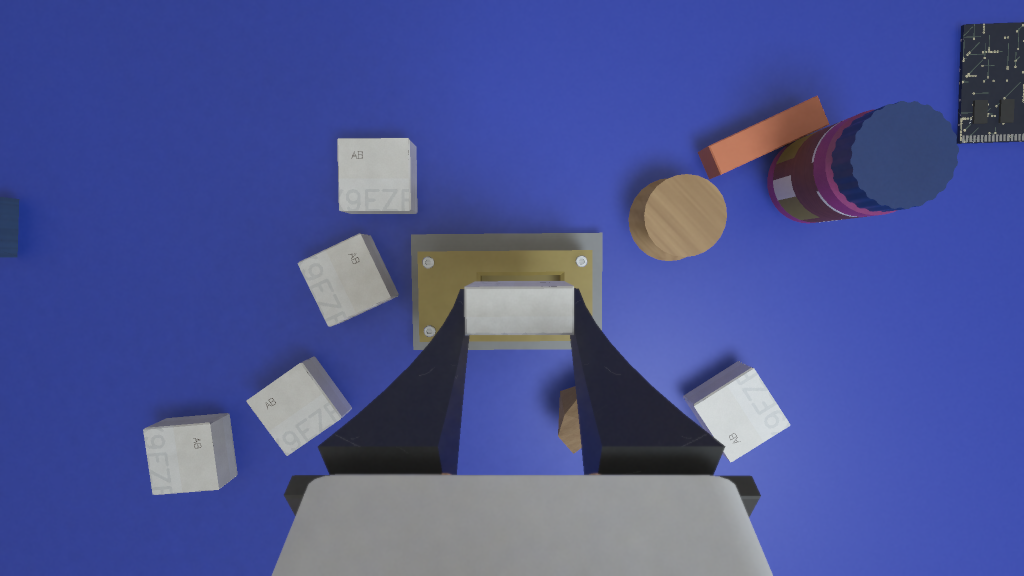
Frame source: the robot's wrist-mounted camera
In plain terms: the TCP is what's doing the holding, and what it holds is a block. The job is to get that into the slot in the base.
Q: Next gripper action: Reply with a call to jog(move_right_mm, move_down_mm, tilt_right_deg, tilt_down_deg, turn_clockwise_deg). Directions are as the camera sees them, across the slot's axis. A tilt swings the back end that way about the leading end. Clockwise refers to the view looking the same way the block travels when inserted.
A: jog(0.5, -0.1, 0, 0, 0)
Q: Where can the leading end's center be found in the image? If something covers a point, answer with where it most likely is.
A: [519, 300]
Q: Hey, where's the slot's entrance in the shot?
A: [520, 294]
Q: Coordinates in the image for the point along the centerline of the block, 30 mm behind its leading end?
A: [519, 308]
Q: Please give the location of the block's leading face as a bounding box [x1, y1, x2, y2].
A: [477, 282, 561, 318]
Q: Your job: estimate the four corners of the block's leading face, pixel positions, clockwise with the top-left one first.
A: [477, 283], [561, 282], [561, 318], [477, 318]
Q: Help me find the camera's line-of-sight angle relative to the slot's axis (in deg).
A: 5°
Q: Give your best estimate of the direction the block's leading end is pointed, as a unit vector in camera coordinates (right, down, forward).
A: [0.02, -0.07, 1.00]
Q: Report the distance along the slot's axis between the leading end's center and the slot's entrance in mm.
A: Can't tell exactly from nearly end-on: roughly 25 to 49 mm. A look from the side would help.
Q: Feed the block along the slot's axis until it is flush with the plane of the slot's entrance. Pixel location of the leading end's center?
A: [519, 294]
